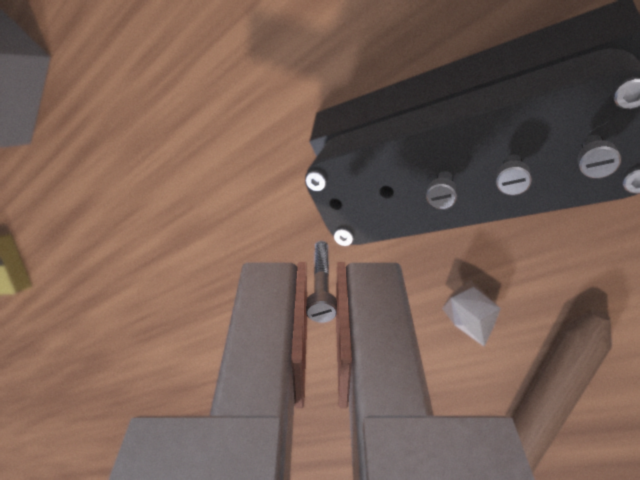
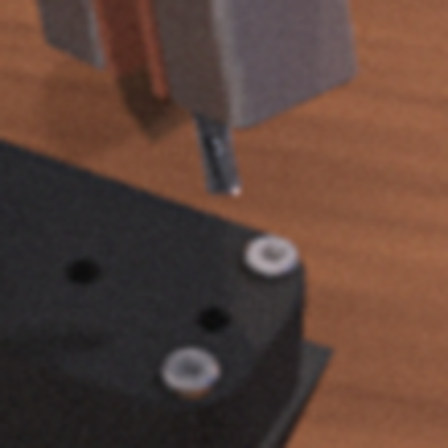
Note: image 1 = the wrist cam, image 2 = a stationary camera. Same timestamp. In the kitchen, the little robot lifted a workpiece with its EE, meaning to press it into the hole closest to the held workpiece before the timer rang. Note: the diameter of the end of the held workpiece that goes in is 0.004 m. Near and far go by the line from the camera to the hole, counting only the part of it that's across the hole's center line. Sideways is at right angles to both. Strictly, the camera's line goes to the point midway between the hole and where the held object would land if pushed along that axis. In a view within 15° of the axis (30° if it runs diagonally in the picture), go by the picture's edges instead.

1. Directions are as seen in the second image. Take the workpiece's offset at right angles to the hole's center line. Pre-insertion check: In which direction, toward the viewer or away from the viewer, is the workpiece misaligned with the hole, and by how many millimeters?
Away from the viewer, 2 mm
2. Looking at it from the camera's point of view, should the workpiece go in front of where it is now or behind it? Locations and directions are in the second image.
front
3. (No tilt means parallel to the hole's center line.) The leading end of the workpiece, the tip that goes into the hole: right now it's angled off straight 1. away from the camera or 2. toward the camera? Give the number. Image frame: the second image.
2
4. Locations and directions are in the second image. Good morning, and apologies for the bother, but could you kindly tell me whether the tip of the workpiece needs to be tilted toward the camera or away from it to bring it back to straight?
Away
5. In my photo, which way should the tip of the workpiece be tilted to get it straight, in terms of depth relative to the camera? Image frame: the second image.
Away from the camera
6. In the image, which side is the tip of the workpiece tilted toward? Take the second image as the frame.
Right
